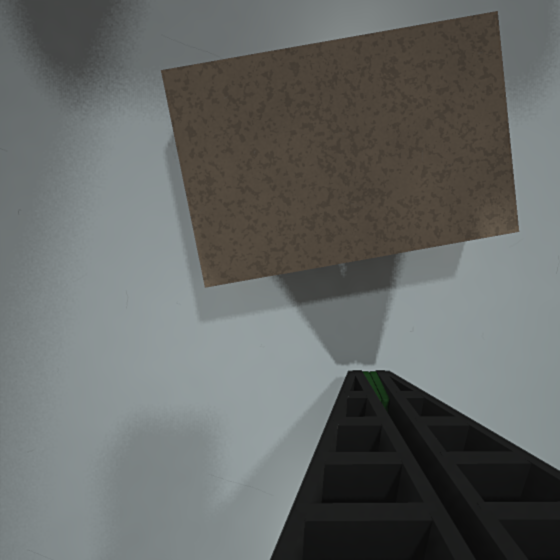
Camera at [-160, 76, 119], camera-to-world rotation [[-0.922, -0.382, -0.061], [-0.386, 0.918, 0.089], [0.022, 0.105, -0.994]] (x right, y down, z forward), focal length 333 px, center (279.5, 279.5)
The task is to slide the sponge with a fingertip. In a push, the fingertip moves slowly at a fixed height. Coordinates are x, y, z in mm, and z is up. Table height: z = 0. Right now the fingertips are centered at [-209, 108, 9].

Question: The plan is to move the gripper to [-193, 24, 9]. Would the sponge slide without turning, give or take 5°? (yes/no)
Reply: no
